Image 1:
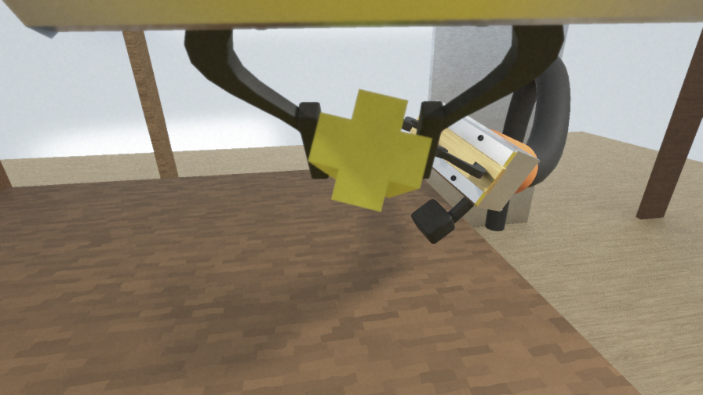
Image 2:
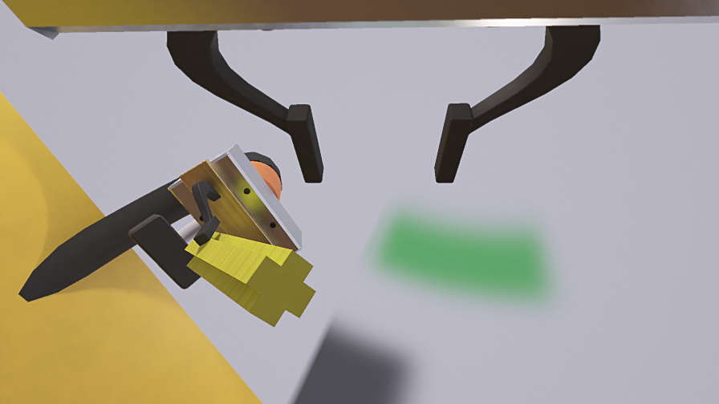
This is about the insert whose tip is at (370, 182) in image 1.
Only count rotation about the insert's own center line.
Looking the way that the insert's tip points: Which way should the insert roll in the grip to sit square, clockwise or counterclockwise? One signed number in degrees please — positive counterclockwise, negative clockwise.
+13.8
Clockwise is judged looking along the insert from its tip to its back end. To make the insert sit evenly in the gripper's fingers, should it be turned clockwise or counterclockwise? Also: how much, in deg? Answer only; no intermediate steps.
13.8° clockwise
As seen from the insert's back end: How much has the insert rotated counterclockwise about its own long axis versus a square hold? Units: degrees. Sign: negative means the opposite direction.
-13.8
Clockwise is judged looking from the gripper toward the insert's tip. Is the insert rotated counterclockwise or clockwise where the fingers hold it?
Clockwise
